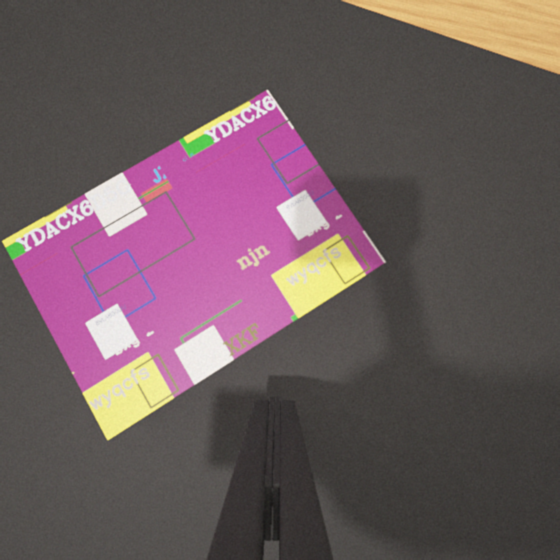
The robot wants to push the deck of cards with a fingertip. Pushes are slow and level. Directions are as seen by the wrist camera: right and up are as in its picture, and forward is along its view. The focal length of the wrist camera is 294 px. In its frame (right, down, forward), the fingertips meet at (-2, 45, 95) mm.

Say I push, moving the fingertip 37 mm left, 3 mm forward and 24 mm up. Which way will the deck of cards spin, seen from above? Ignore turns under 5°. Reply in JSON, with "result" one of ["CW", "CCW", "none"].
{"result": "CW"}
